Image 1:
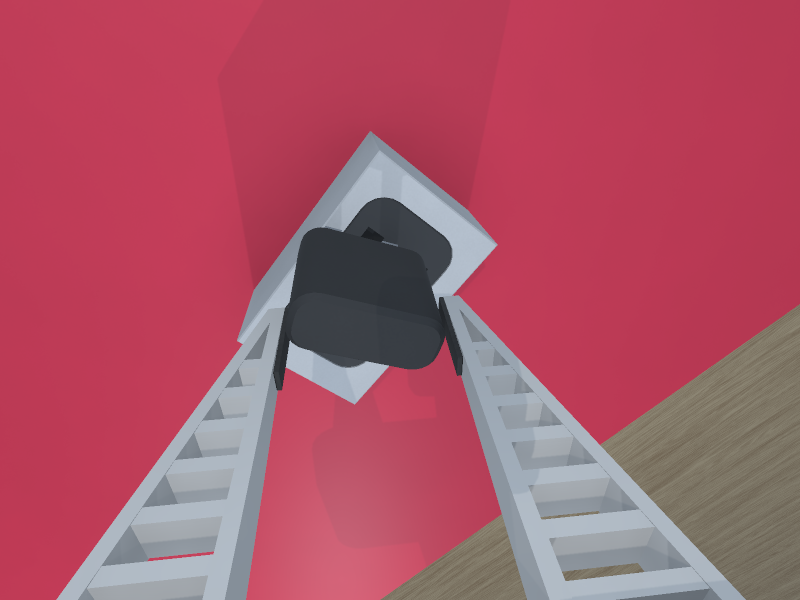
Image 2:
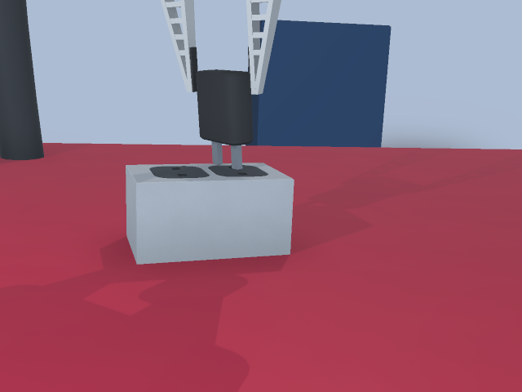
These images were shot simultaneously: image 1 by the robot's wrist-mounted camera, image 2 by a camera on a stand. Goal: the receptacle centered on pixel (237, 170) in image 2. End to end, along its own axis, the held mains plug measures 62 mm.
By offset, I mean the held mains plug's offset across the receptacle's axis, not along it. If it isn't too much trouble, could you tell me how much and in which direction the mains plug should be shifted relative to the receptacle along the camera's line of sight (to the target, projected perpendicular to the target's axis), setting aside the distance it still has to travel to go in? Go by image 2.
13 mm toward the camera
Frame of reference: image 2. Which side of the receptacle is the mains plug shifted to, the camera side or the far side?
The far side, 13 mm.
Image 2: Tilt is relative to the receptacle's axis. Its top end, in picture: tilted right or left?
left
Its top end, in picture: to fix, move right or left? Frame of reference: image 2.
right
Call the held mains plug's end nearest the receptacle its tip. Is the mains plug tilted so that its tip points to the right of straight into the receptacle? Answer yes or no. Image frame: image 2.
yes
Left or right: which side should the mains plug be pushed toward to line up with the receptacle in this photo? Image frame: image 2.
right
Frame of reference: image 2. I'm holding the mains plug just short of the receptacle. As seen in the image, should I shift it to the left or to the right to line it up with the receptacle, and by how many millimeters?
To the right, 7 mm
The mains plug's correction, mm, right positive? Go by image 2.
7 mm
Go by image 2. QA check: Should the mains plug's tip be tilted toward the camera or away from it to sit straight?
The tip should be tilted 4° toward the camera.
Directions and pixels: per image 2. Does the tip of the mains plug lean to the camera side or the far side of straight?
It leans to the far side, by 4°.
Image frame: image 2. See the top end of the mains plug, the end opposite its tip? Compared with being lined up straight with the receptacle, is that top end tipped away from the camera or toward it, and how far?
Toward the camera, 4 degrees.
